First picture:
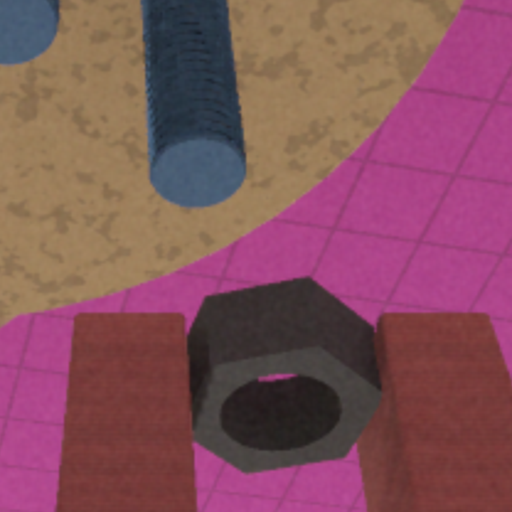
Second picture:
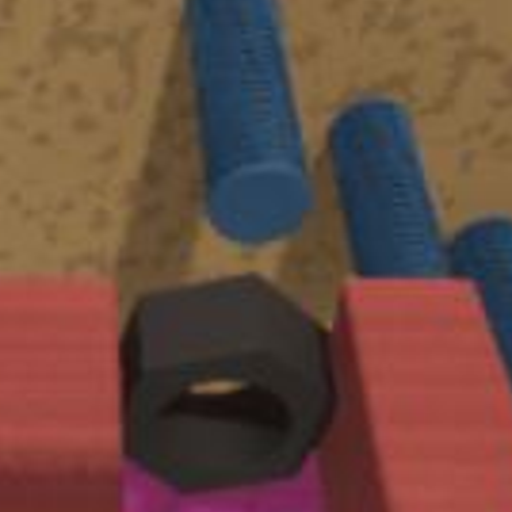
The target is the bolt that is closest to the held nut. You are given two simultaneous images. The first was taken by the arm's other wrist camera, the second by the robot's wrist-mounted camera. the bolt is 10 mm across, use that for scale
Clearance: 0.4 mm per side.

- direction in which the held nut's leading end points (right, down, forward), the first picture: [0.00, -0.76, 0.65]
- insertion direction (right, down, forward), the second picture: [0.03, -0.78, 0.63]
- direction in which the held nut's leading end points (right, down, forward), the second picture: [0.03, -0.78, 0.63]
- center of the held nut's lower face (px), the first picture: (272, 342)
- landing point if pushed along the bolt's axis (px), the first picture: (254, 192)
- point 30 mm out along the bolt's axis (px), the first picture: (217, 405)
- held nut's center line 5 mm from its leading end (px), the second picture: (219, 394)
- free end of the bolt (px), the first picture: (198, 174)
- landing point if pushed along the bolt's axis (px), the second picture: (199, 187)
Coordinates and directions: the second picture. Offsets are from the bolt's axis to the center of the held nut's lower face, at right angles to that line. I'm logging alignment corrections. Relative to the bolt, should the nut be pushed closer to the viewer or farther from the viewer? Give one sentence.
It should be pushed farther from the viewer.
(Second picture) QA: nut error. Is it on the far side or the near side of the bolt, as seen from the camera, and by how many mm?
Near side, 3 mm
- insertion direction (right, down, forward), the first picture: [0.00, -0.76, 0.65]
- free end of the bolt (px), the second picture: (259, 208)
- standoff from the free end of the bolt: 20 mm
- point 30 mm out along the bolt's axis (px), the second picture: (294, 458)
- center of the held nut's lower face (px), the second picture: (214, 348)
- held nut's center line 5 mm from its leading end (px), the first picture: (276, 383)
